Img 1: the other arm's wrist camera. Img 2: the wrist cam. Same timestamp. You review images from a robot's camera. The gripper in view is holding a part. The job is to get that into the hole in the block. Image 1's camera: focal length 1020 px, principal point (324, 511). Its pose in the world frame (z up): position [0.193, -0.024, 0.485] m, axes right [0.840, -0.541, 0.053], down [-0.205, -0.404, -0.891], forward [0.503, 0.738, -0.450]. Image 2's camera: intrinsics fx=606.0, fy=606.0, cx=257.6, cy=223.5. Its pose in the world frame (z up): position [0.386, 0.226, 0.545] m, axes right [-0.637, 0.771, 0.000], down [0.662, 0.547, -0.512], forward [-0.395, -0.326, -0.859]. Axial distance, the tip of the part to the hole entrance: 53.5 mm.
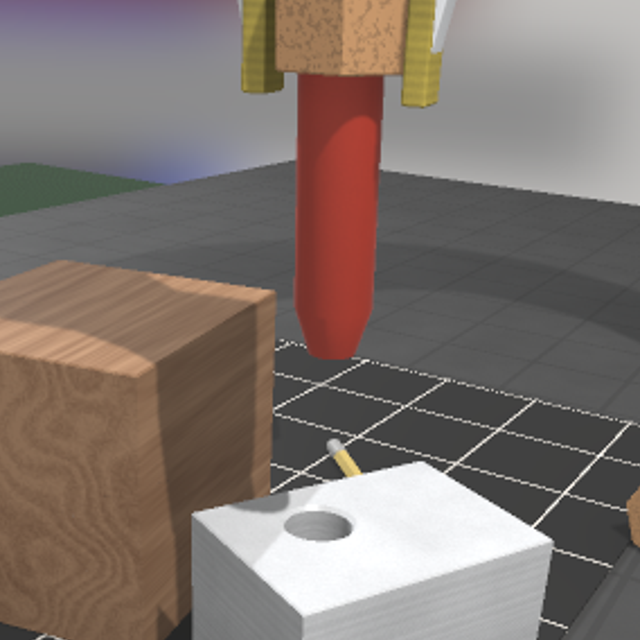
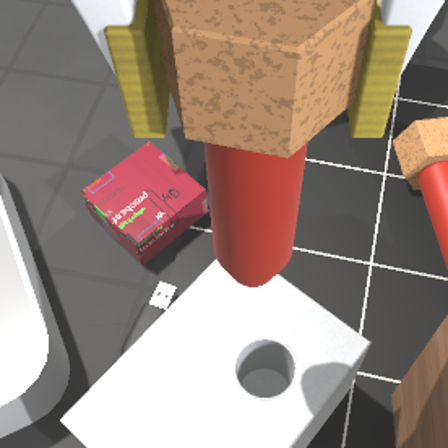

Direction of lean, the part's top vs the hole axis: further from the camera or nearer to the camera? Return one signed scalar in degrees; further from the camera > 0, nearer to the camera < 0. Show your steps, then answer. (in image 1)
If it were straight, the part would be seen about 72° from end-on
It's seen about 71° from end-on
Its top leans 72 - 71 = 1° nearer to the camera, so its tip points further from the camera
So: -1
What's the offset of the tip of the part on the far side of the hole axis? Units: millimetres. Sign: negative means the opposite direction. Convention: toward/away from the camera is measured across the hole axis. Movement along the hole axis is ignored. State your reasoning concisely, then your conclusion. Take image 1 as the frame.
Image 1: tip at (331, 352), hole at (318, 522)
Image 2: tip at (252, 266), hole at (265, 366)
Let g be the gap along the axis, d the offset away from image 1's camera, and s the offset to the right in image 1
s ≈ 0.9 mm
In image 1 it looks 42.9 mm out along the axis: 0.89 g + 0.46 d = 42.9
In image 2 it looks 25.0 mm out along the axis: 0.3 g - 0.9 d - 0.3 s = 25.0
Solving: g = 53.5 mm, d = -10.2 mm
So: -10.2
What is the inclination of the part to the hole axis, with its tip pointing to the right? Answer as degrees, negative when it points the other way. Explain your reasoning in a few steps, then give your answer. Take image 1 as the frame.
Tip at (331, 352)
50 mm back along its center line: (339, 141)
If it were straight, that would be at (344, 141)
The difference has a component of 5.0 px to the left
At about 4.36 px/mm, that's 5.0 / 4.36 = 1.1 mm
Its top leans asin(1.1 / 50) = 1° that way, so its tip points to the right
So: 1
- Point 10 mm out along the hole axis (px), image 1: (320, 490)
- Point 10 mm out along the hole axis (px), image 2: (265, 356)
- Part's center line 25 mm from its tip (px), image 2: (254, 214)
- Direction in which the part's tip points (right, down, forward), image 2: [-0.02, 0.53, 0.85]
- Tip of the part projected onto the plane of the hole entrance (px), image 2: (253, 339)
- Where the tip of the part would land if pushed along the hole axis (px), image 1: (321, 539)
